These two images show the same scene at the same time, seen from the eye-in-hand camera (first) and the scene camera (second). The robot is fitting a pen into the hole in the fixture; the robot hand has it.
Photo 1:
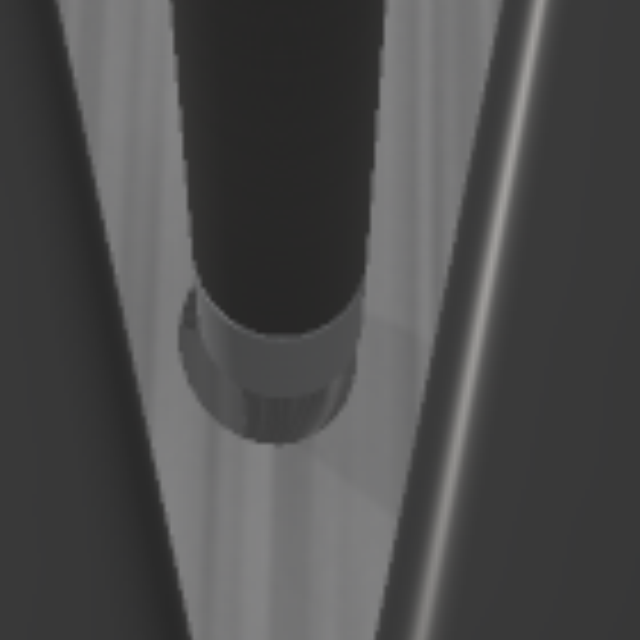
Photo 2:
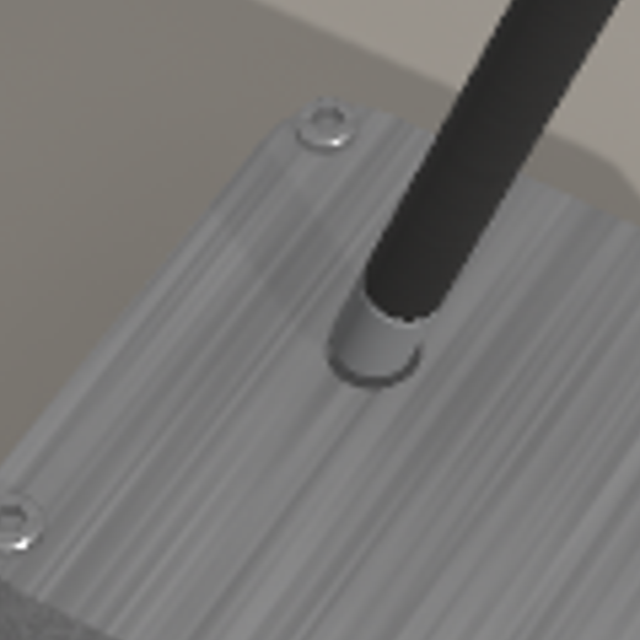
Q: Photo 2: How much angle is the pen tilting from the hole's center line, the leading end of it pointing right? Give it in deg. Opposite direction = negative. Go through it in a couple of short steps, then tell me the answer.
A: Leading end at (370, 343)
50 mm back along its center line: (497, 118)
If it were straight, that would be at (367, 33)
The difference has a component of 129.3 px right
At about 10.34 px/mm, that's 129.3 / 10.34 = 12.5 mm
Its rear end leans asin(12.5 / 50) = 14° that way, so its leading end points left
Final answer: -14

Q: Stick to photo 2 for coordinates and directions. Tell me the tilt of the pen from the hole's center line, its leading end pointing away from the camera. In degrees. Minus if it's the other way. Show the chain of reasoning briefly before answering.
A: Leading end at (370, 343)
50 mm back along its center line: (497, 118)
If it were straight, that would be at (367, 33)
The difference has a component of 71.5 px closer to the camera
At about 7.91 px/mm, that's 71.5 / 7.91 = 9.0 mm
Its rear end leans asin(9.0 / 50) = 10° that way, so its leading end points farther from the camera
Final answer: +10

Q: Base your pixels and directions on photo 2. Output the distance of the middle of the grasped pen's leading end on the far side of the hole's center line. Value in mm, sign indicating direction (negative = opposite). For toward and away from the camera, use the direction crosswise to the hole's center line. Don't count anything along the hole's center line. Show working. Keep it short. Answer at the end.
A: Photo 2: leading end at (370, 343), hole at (374, 349)
Photo 1: leading end at (280, 316), hole at (268, 345)
Let g be the gap along the axis, d the offset away from photo 2's camera, and s the offset to the right in photo 2
s ≈ -0.4 mm
In photo 2 it looks 0.7 mm out along the axis: 0.6 g + 0.8 d = 0.7
In photo 1 it looks -0.9 mm across the axis (down is positive): 1.0 d - 0.06 s = -0.9
Solving: g = 2.4 mm, d = -0.9 mm
Final answer: -0.9

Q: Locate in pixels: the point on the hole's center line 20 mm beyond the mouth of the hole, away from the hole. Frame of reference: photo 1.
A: (390, 267)

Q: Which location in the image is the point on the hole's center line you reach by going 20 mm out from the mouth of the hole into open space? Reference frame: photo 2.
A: (373, 232)

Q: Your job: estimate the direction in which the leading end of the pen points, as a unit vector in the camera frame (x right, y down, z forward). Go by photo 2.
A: [-0.34, 0.54, 0.77]

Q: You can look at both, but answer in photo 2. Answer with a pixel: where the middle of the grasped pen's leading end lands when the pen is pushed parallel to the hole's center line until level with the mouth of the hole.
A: (370, 357)

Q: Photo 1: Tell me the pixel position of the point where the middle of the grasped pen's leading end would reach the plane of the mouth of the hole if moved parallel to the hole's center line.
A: (266, 325)
